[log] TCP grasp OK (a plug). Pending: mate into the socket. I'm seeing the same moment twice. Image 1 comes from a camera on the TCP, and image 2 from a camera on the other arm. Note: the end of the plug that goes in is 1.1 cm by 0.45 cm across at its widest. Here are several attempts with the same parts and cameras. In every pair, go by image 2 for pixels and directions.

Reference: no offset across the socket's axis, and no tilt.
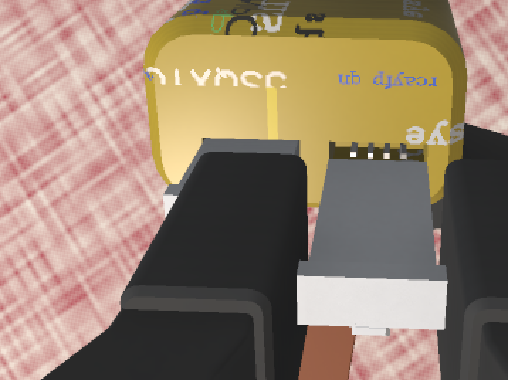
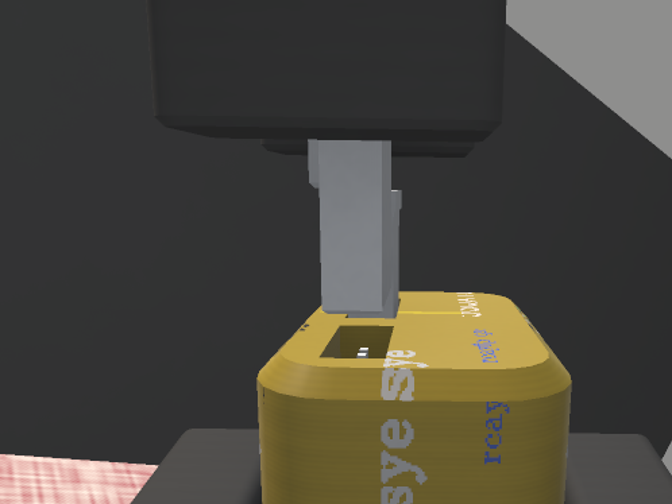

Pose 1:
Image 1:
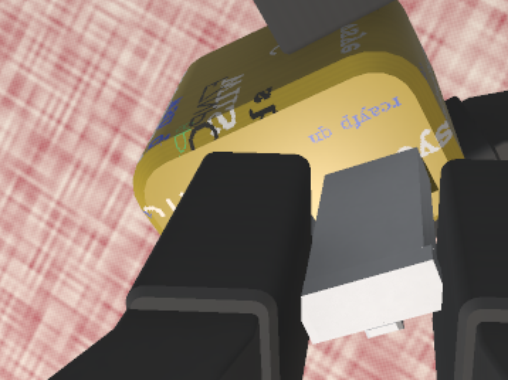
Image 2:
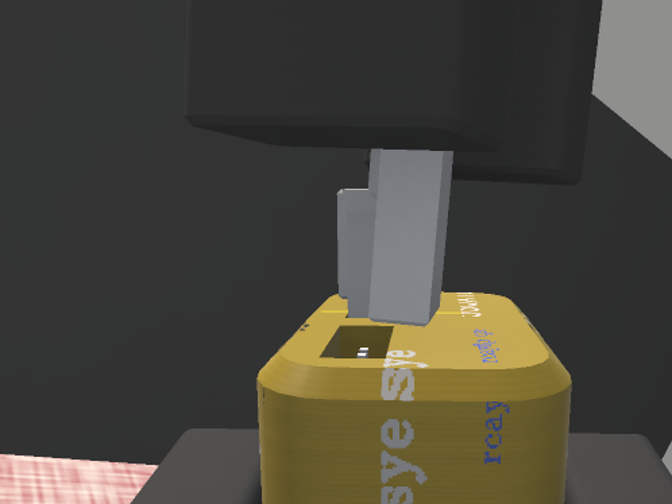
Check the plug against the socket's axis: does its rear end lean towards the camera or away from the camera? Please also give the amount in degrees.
3° away

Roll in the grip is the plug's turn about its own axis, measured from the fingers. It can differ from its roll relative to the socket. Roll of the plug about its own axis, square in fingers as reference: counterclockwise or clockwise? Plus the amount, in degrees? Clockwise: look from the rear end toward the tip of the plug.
21° counterclockwise

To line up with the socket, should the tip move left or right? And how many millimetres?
3.9 mm left

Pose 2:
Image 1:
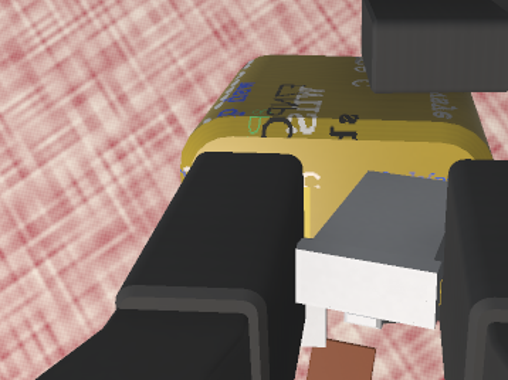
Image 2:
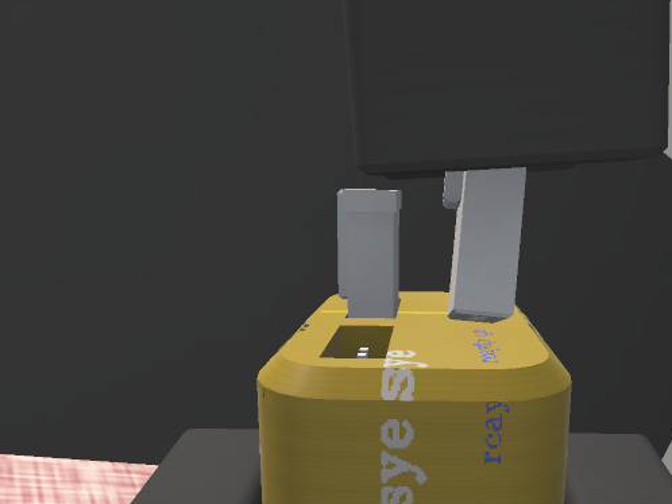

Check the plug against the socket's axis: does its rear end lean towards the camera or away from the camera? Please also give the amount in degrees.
14° away

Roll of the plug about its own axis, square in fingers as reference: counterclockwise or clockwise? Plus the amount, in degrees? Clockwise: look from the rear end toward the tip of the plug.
1° clockwise

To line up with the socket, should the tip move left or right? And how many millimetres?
9.7 mm left

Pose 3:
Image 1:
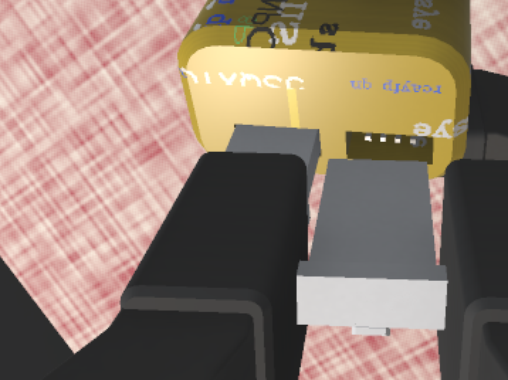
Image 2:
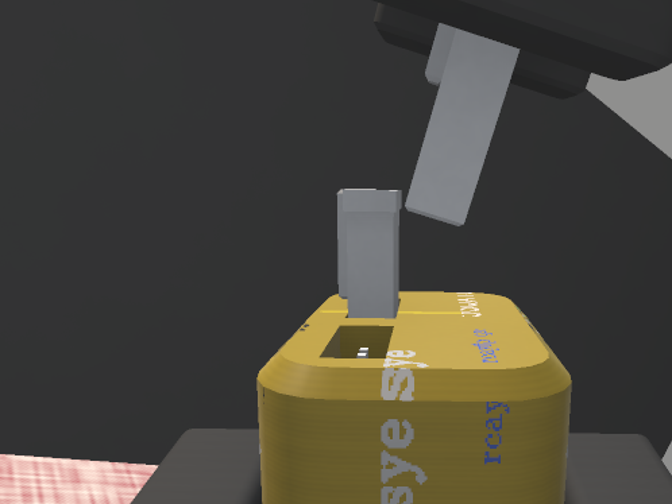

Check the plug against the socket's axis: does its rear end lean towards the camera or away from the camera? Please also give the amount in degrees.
6° towards

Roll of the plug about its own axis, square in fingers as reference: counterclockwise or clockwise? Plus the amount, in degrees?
0°

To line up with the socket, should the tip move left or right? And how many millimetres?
6.1 mm left

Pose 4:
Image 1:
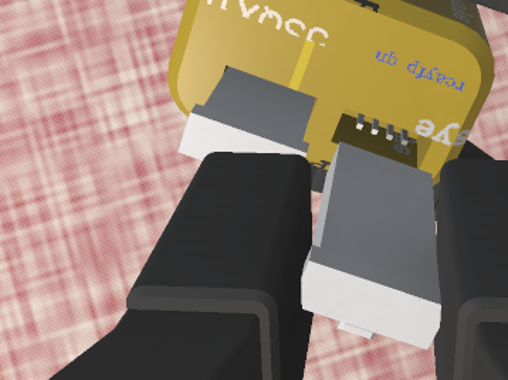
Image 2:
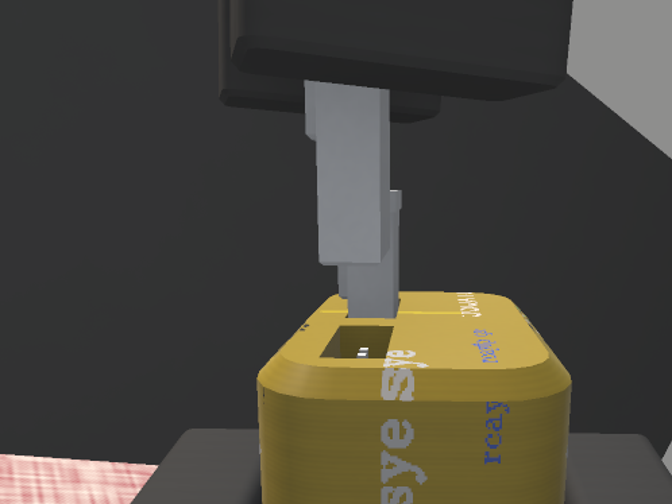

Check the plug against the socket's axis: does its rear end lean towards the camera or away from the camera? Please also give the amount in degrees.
0°

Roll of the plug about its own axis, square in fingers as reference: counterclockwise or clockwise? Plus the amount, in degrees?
20° clockwise

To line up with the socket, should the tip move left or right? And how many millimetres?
0.1 mm right
